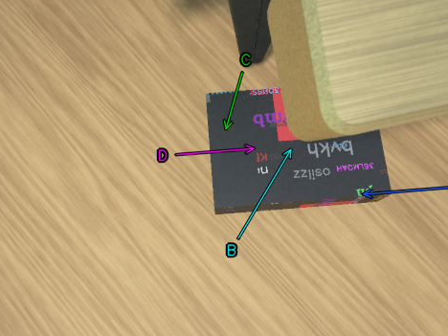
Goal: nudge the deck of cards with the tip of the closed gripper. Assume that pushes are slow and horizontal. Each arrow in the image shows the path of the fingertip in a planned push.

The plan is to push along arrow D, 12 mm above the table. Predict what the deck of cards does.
It slides along with almost no turn.
